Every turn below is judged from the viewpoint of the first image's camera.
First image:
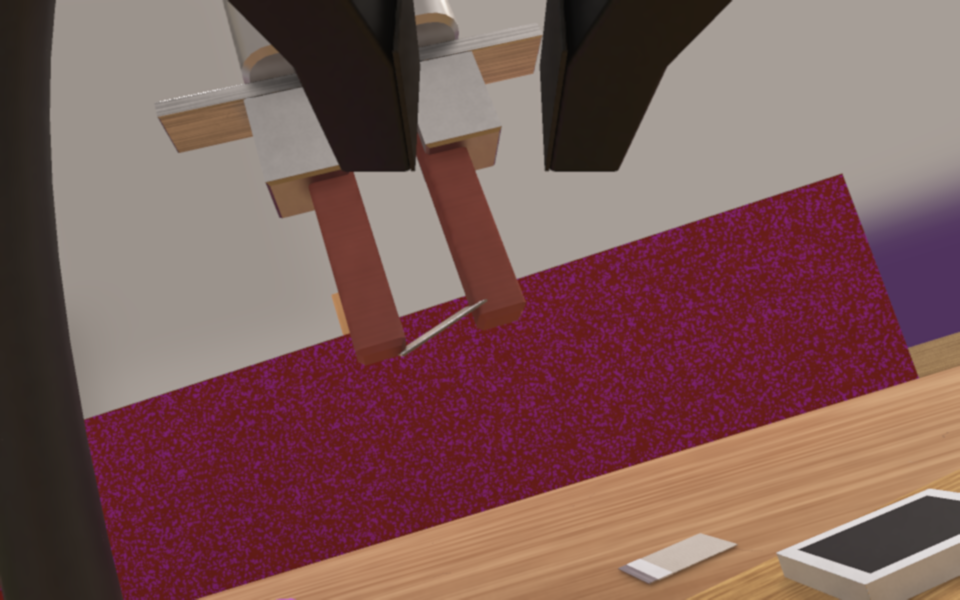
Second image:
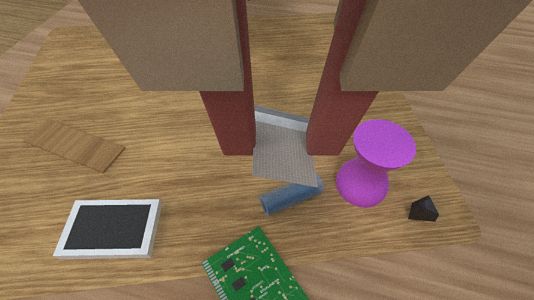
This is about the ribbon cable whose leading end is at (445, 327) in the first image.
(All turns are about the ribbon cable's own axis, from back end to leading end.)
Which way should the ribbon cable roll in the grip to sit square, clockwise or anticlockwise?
Clockwise
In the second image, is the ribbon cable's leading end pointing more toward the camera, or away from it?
Away
